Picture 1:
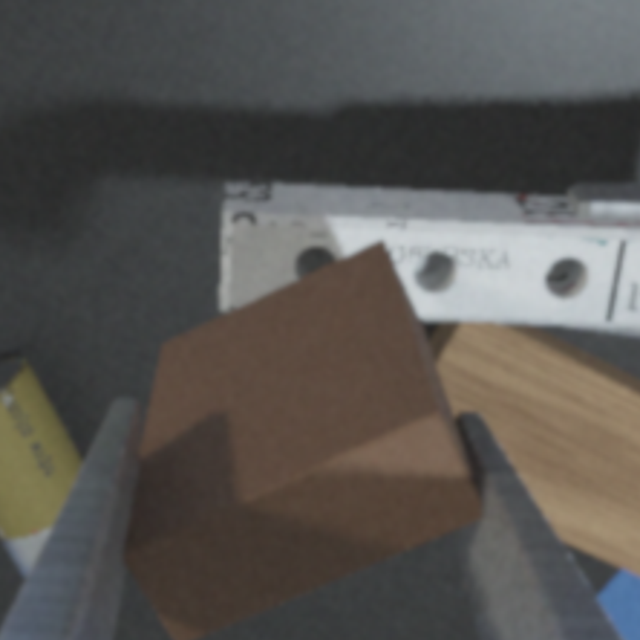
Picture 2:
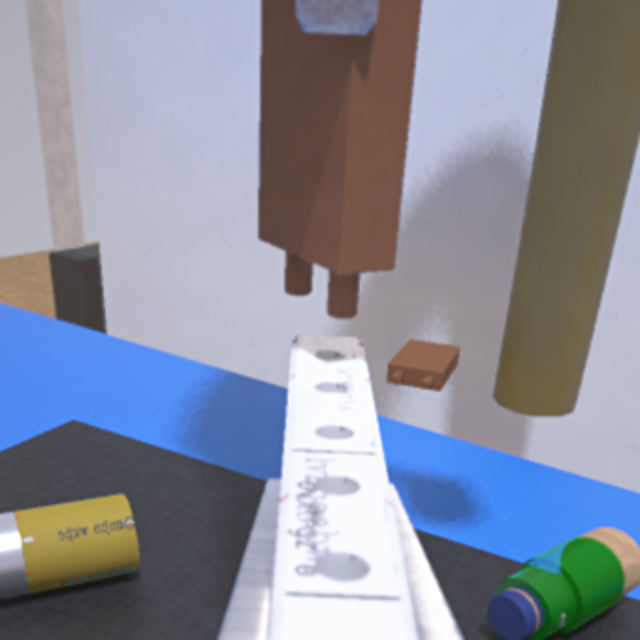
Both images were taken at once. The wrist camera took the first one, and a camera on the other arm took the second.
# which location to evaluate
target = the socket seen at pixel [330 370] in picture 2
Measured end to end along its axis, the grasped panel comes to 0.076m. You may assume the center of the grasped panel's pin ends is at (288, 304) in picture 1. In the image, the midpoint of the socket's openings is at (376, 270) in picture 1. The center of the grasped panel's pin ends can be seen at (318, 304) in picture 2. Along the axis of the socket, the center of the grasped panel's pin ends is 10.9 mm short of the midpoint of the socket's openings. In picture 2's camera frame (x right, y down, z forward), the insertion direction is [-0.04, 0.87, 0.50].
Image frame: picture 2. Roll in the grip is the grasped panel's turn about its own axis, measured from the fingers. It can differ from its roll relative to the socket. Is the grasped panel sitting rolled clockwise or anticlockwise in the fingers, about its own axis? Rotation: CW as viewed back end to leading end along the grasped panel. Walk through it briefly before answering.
Across its leading end, its midline runs from (306, 305) to (331, 302)
Square in the fingers, that would run from (304, 303) to (332, 304)
So it's rolled about 29° anticlockwise
Answer: Anticlockwise
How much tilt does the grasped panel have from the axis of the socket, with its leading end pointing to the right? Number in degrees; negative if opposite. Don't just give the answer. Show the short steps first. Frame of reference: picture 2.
Leading end at (318, 304)
50 mm back along its center line: (332, 62)
If it were straight, that would be at (332, 62)
The difference has a component of 0.0 px to the right
At about 4.83 px/mm, that's 0.0 / 4.83 = 0.0 mm
Its back end leans asin(0.0 / 50) = 0° that way
Answer: 0
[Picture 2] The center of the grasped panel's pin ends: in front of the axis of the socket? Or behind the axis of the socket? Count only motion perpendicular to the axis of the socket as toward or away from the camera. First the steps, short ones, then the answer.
Picture 2: leading end at (318, 304), socket at (330, 370)
Picture 1: leading end at (288, 304), socket at (376, 270)
Let g be the gap along the axis, d the offset away from picture 2's camera, and s the offset to the right in picture 2
s ≈ -3.8 mm
In picture 2 it looks 15.4 mm out along the axis: 0.94 g + 0.33 d = 15.4
In picture 1 it looks -15.8 mm across the axis (right is positive): -0.93 d + 0.37 s = -15.8
Solving: g = 10.9 mm, d = 15.5 mm
Answer: Behind
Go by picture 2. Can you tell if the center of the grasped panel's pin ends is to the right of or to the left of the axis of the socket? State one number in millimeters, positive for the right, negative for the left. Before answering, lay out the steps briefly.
Leading end at (318, 304), socket at (330, 370)
Gap along the axis ≈ 10.9 mm
Pushed straight in, it lands at (316, 348)
Its miss has a component of 15.7 px to the left
Scale that way ≈ 4.19 px/mm
Offset = 15.7 / 4.19 = 3.7 mm
Answer: -3.7
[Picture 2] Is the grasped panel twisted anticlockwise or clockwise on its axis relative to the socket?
Anticlockwise
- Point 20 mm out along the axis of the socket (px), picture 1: (387, 308)
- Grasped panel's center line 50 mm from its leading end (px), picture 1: (296, 433)
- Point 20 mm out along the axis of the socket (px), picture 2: (336, 281)
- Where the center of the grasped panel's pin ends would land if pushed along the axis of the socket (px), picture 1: (287, 284)
